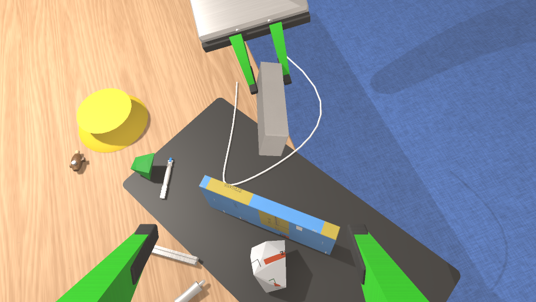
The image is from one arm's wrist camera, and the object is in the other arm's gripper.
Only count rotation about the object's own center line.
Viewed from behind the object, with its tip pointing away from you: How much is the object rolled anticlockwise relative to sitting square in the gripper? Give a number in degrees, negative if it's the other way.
+22

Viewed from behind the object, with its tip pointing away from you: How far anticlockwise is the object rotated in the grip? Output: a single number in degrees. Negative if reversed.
+22

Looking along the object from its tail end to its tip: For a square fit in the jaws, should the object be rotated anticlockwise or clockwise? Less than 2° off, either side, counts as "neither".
clockwise
